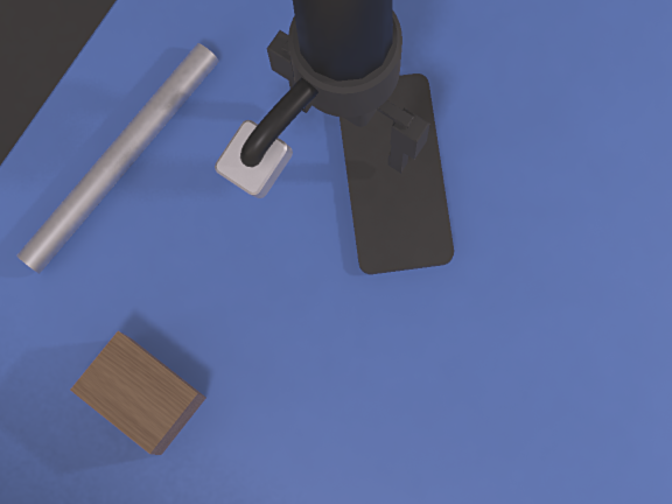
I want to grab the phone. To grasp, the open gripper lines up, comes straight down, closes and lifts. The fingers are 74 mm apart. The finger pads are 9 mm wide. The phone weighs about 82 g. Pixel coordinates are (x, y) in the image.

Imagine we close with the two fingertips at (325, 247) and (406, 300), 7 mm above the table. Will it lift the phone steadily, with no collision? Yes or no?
No
